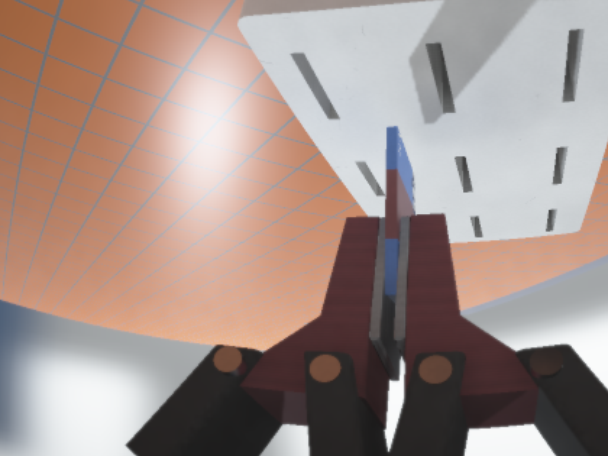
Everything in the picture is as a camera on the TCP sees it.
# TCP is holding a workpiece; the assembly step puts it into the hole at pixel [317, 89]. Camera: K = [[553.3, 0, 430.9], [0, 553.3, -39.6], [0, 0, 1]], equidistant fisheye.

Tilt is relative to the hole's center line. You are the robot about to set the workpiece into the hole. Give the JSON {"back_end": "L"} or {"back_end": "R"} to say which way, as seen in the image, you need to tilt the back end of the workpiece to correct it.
{"back_end": "L"}
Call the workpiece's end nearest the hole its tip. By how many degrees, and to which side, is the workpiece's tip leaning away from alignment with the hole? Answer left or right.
1.5 degrees, left
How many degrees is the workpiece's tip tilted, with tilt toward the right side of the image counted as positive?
-1.5°
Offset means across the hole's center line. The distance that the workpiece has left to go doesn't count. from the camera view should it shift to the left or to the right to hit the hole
to the left
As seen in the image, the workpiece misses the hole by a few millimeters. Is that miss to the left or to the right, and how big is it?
To the right, 17.9 mm
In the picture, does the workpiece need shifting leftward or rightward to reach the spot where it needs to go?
It needs shifting leftward.
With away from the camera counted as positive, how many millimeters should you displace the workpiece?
-10.6 mm
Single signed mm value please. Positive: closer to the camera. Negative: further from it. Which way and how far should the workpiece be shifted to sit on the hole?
10.6
